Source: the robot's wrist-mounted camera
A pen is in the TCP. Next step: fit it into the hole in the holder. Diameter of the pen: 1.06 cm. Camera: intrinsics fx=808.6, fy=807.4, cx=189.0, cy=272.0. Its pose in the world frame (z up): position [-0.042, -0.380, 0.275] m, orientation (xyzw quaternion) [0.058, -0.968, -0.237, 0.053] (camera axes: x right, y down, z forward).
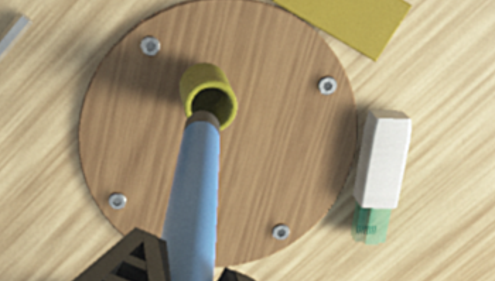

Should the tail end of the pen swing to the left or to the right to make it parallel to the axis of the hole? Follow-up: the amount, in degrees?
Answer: 5° right
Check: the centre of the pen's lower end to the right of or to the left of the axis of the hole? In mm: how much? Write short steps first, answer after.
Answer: Leading end at (202, 127), hole at (210, 107)
Gap along the axis ≈ 16.2 mm
Pushed straight in, it lands at (197, 112)
Its miss has a component of 14.0 px to the left
Scale that way ≈ 3.19 px/mm
Offset = 14.0 / 3.19 = 4.4 mm
Answer: 4.4 mm left
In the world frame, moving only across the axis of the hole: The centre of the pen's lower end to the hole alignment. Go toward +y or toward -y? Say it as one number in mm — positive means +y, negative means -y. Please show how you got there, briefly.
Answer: Move to the right ≈ 4.4 mm, along [-0.90, -0.43, 0.00]
Move further from the camera ≈ 0.0 mm, along [-0.43, 0.90, 0.00]
y: 4.4 × -0.43 + 0.0 × 0.9 = -1.9 mm
Answer: -1.9
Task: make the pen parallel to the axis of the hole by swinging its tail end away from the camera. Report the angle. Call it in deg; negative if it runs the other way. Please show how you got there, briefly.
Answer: Leading end at (202, 127)
50 mm back along its center line: (195, 177)
If it were straight, that would be at (220, 191)
The difference has a component of 19.5 px nearer to the camera
At about 3.85 px/mm, that's 19.5 / 3.85 = 5.1 mm
Its tail end leans asin(5.1 / 50) = 6° that way, so its leading end points further from the camera
Answer: 6
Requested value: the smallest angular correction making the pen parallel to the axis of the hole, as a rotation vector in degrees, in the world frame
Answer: [-3, -7, 0]
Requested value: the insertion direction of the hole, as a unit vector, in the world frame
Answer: [0.00, 0.00, -1.00]
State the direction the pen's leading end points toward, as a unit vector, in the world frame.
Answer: [-0.13, 0.05, -0.99]
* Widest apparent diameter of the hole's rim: 41 px
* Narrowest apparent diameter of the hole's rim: 40 px
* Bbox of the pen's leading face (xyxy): [187, 113, 216, 141]
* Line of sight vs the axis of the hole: 17°
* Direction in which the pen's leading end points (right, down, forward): [0.04, -0.40, 0.91]
